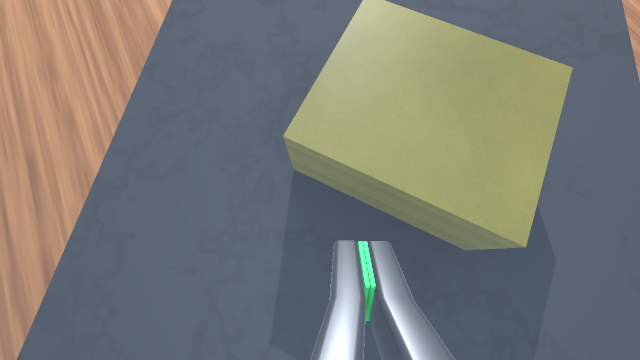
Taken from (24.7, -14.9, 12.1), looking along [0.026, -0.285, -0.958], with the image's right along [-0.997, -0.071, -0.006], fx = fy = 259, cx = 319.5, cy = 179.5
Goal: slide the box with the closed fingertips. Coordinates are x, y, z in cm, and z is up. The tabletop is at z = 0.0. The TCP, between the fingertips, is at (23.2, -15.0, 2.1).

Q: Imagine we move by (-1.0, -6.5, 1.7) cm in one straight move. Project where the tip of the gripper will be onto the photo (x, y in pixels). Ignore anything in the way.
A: (396, 79)

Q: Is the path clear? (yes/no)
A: no

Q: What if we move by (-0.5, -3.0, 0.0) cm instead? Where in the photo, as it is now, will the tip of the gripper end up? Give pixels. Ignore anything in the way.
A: (375, 180)

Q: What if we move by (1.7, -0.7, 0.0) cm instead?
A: (315, 234)
